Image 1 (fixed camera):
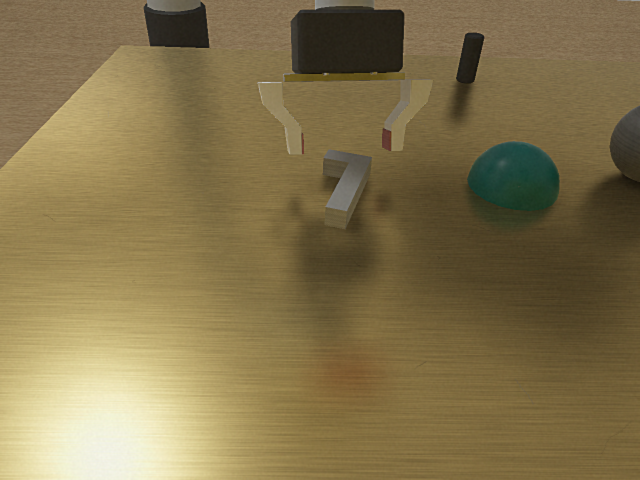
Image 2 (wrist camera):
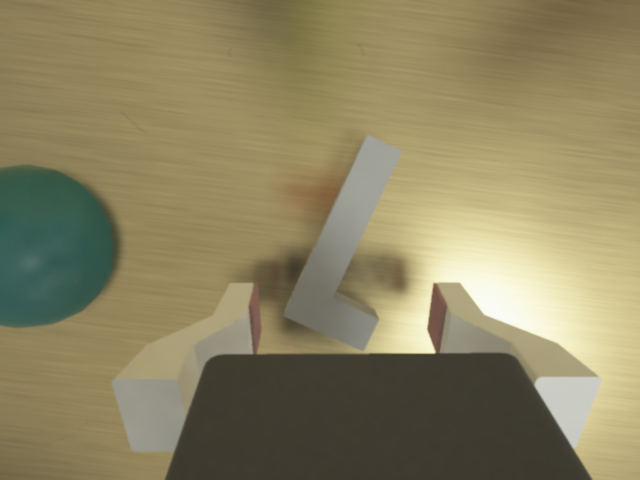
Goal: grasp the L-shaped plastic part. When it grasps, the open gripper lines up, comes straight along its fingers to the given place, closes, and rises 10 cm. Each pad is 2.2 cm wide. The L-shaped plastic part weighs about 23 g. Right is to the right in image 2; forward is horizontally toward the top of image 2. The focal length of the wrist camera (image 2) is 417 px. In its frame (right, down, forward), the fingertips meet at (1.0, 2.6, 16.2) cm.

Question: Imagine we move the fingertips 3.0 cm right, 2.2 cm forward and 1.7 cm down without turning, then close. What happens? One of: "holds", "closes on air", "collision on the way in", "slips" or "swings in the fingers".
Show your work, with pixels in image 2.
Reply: Open fingertips: (335, 245) and (491, 244)
Their height above the table: 0.9 cm
Way in: a finger hits the L-shaped plastic part at (312, 280).
Answer: collision on the way in

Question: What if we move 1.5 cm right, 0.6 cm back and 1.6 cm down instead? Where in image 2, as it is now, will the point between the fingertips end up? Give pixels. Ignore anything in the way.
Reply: (377, 309)

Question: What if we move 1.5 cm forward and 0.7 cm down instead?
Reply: (343, 266)

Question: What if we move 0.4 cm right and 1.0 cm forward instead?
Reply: (355, 280)

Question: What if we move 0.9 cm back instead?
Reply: (344, 329)

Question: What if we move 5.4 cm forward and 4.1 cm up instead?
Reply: (355, 157)
